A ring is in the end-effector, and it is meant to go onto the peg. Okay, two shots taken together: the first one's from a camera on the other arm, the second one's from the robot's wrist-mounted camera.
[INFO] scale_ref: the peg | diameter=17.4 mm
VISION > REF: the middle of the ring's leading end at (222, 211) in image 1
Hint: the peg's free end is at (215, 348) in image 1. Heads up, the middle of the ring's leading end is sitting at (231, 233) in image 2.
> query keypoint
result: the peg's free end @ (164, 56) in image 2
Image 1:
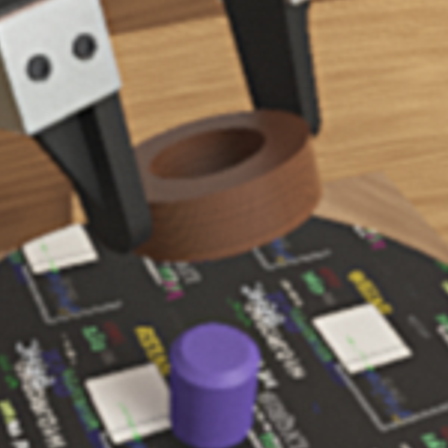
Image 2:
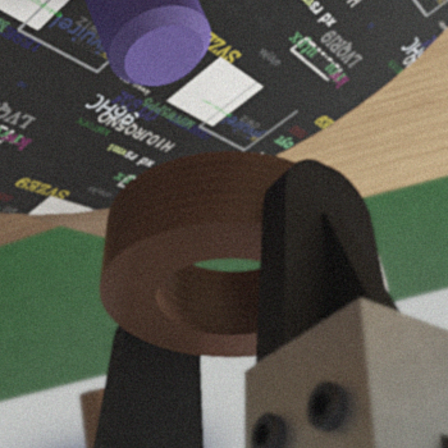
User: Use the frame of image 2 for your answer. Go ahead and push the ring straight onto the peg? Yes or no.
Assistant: No. Swing the ring's tail end 18° right and 13° away from the camera, pivoting on its leading end. Then push it straight on.
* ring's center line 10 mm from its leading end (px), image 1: (208, 159)
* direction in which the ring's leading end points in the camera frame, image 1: [0.17, 0.86, 0.48]
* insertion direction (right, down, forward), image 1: [-0.17, 0.76, 0.62]
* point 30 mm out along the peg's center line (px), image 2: (228, 209)
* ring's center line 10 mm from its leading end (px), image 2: (231, 292)
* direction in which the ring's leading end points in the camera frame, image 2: [0.00, -0.85, 0.53]
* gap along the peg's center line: 33.6 mm
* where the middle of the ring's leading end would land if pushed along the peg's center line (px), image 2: (159, 59)
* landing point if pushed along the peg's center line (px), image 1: (211, 348)
